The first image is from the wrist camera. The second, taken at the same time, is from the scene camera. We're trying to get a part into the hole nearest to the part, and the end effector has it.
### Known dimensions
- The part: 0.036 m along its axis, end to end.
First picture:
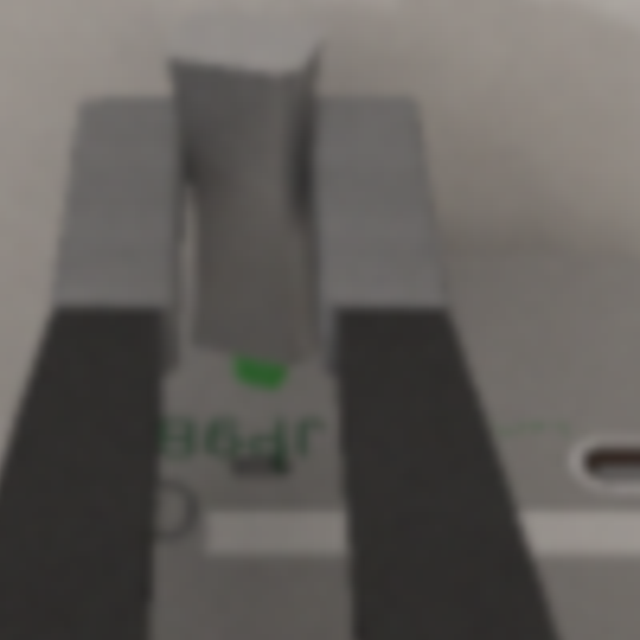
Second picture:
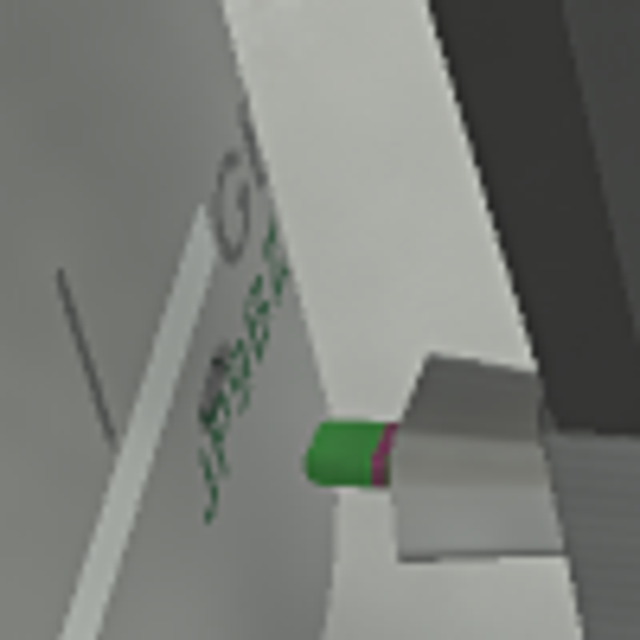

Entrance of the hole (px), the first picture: (261, 464)
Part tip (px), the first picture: (260, 380)
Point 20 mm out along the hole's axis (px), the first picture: (260, 283)
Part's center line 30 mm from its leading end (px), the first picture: (246, 100)
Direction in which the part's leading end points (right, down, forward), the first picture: [0.06, 0.90, 0.44]
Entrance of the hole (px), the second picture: (214, 385)
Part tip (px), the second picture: (313, 451)
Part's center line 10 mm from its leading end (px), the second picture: (482, 460)
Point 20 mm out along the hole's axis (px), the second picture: (554, 414)
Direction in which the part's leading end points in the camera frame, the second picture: [-1.00, -0.05, 0.08]
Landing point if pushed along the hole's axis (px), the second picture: (231, 444)
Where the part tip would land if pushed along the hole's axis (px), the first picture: (260, 422)
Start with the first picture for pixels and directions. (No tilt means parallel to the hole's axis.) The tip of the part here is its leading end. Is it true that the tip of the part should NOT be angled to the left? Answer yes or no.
no
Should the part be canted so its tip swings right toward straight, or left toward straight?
Left
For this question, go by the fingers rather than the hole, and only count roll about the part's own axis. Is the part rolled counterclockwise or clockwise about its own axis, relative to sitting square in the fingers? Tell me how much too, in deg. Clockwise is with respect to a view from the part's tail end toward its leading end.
Hard to tell from this view: probably between 44.0° clockwise and 16.0° clockwise. I'd look again from closer, or from another side.
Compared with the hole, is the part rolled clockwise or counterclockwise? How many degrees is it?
Unclear from this view: somewhere between 24.0° clockwise and 4.0° counterclockwise. A closer look or another angle would help.
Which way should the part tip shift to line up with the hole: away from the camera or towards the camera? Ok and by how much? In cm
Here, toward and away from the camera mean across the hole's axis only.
Towards, 0.6 cm
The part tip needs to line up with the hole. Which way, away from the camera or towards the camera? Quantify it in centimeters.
Towards, 0.6 cm
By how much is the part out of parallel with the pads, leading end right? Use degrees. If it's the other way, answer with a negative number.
2.1
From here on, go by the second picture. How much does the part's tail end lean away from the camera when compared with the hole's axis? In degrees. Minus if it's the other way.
1.2
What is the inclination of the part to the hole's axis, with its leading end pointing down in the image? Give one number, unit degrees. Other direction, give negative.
1.8
